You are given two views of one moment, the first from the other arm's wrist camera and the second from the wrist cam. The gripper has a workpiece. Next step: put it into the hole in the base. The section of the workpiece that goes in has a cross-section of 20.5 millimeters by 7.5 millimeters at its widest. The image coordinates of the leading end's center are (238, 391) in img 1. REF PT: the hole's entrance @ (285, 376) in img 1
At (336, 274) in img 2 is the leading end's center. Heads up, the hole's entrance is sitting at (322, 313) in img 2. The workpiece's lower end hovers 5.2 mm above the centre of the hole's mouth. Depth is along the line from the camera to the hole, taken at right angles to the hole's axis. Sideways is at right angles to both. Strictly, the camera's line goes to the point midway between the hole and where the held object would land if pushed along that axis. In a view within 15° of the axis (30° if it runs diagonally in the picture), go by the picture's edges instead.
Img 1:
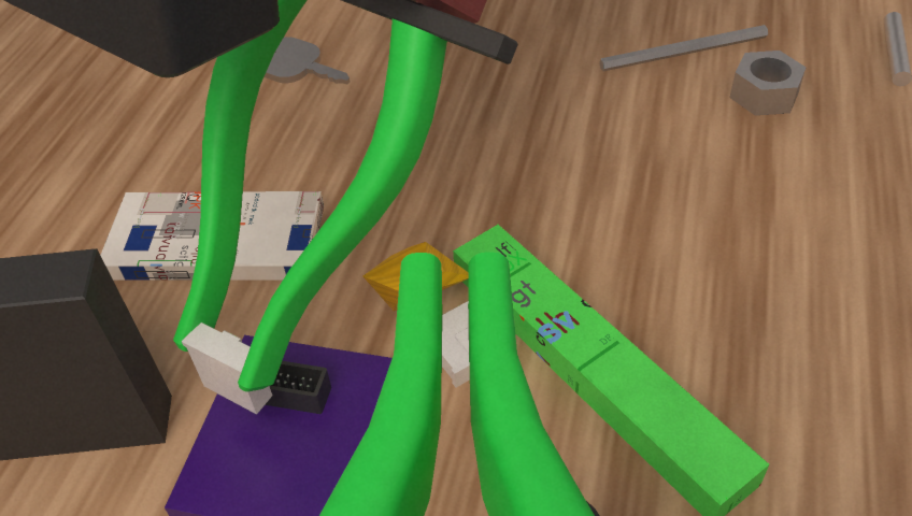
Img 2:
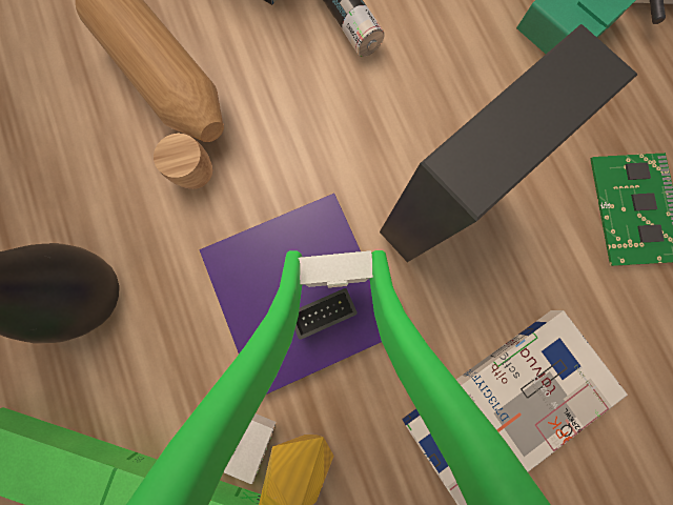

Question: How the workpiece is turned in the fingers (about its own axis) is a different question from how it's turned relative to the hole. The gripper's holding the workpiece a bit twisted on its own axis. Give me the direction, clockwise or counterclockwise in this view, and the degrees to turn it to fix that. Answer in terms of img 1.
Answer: Clockwise, 5°
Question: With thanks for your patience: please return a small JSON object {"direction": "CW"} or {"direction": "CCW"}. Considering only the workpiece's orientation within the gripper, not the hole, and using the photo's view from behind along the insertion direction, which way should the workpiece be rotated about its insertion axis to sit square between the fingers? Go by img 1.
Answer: {"direction": "CW"}
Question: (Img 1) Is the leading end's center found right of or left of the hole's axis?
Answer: left
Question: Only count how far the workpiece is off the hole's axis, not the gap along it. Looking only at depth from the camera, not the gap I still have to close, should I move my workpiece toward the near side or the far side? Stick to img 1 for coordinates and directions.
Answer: Toward the far side.
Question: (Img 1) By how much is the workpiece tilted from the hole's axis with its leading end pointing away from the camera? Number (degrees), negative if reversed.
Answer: 0
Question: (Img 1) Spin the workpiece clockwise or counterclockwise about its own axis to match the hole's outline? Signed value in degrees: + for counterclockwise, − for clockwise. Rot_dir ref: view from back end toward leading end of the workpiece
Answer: 18
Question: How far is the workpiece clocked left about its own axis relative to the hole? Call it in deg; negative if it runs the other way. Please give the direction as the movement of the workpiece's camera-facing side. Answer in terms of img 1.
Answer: 18
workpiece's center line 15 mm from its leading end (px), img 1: (226, 362)
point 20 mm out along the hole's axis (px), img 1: (273, 337)
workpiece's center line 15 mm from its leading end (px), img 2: (336, 270)
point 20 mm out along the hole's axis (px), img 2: (320, 315)
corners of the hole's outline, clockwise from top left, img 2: (292, 314), (344, 291), (353, 312), (300, 335)
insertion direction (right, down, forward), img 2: [0.00, 0.15, 0.99]
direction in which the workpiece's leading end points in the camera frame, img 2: [0.00, 0.15, 0.99]
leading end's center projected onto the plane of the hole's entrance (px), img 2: (336, 275)
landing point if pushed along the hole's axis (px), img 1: (242, 400)
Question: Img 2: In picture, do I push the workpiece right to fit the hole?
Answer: No
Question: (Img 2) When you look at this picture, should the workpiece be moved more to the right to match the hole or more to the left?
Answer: left
